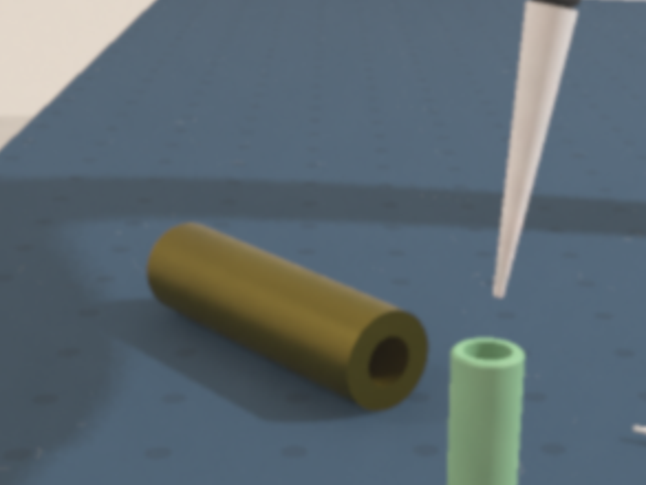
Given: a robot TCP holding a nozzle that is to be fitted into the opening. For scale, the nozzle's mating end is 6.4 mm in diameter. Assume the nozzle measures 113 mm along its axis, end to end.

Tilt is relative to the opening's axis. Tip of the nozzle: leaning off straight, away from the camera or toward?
Toward
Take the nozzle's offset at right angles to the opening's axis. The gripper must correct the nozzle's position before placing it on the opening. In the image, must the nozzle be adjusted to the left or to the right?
To the left
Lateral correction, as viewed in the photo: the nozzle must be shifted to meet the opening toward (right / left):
Left
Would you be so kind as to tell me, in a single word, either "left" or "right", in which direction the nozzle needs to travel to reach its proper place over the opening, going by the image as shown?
left
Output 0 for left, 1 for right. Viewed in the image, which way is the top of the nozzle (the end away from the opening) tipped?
1
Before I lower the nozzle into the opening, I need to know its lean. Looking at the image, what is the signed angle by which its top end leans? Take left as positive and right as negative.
-8°
